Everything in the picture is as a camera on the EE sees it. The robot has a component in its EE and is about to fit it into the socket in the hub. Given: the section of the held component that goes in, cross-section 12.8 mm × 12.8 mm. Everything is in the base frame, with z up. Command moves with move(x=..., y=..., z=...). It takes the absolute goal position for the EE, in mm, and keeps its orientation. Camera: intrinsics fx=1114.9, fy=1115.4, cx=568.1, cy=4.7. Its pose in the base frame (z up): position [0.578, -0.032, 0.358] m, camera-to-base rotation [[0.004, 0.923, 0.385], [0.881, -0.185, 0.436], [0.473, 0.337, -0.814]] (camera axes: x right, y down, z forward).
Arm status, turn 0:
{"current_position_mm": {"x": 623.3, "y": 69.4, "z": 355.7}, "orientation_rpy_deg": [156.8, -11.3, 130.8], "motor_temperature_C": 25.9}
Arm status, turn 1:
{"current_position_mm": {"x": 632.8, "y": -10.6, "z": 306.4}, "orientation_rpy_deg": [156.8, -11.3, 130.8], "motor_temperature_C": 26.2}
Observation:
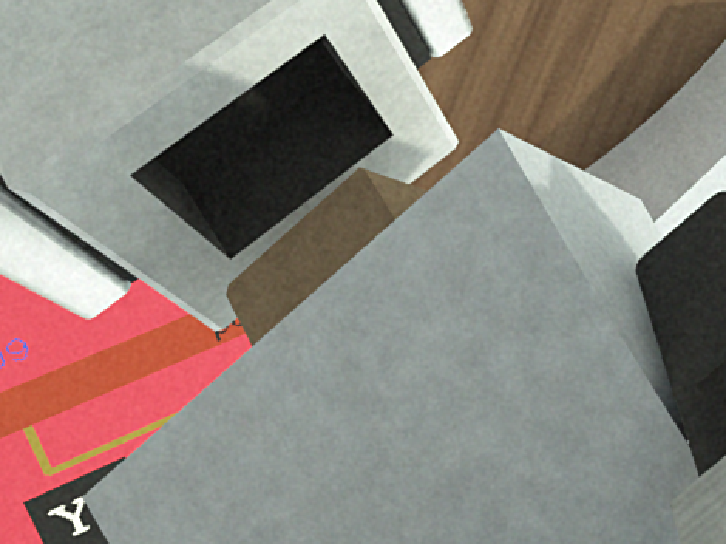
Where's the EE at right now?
{"x": 632.8, "y": -10.6, "z": 306.4}

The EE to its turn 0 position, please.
move(x=623.3, y=69.4, z=355.7)

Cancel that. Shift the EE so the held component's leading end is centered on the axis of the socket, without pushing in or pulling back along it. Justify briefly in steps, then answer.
Now at {"x": 632.8, "y": -10.6, "z": 306.4}
Move by {"x": -6.0, "y": -3.0, "z": 2.9}
x: 632.8 - 6.0 = 626.8
y: -10.6 - 3.0 = -13.6
z: 306.4 + 2.9 = 309.3
Answer: move(x=626.8, y=-13.6, z=309.3)

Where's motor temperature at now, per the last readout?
26.2 C
